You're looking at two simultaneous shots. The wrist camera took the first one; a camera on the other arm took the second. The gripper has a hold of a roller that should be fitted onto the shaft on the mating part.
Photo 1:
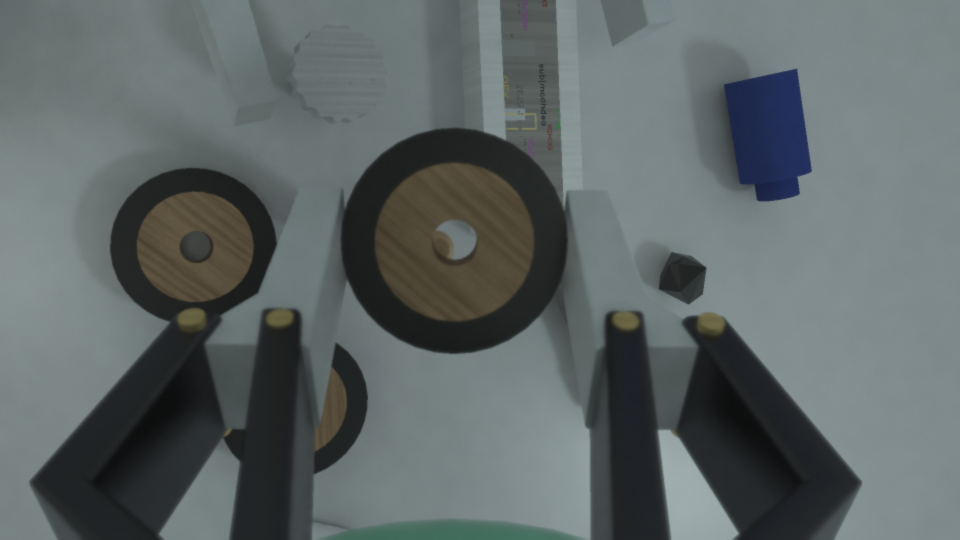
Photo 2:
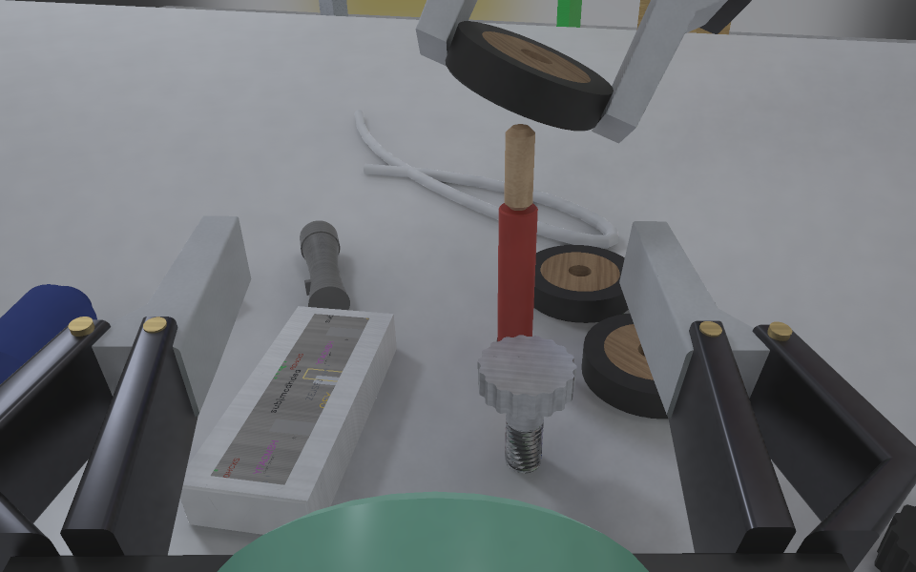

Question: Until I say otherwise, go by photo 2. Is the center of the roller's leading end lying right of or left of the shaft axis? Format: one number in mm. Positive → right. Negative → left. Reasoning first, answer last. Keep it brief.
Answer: Leading end at [521, 93], shaft at [520, 126]
Gap along the axis ≈ 11.5 mm
Pushed straight on, it lands at [520, 130]
Its miss has a component of 0.3 px left
Scale that way ≈ 3.19 px/mm
Offset = 0.3 / 3.19 = 0.1 mm
=> -0.1
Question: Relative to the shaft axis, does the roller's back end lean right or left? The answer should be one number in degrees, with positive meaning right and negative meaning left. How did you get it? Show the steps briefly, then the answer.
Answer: Leading end at [521, 93]
10 mm back along its center line: [534, 61]
If it were straight, that would be at [521, 59]
The difference has a component of 12.7 px right
At about 3.39 px/mm, that's 12.7 / 3.39 = 3.7 mm
Its back end leans asin(3.7 / 10) = 22° that way, so its leading end points left
=> 22
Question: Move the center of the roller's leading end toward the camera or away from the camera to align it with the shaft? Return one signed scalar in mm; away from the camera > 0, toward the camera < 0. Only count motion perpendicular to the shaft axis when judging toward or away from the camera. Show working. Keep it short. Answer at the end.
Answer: Photo 2: leading end at [521, 93], shaft at [520, 126]
Photo 1: leading end at [454, 237], shaft at [438, 250]
Let g be the gap along the axis, d the offset away from photo 2's camera, and s the offset to the right in photo 2
s ≈ -0.1 mm
In photo 2 it looks 9.9 mm out along the axis: 0.95 g + 0.31 d = 9.9
In photo 1 it looks -3.3 mm across the axis (down is positive): 0.96 d + 0.27 s = -3.3
Solving: g = 11.5 mm, d = -3.4 mm
=> 3.4
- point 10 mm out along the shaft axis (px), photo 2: [521, 95]
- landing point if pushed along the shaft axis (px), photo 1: [437, 236]
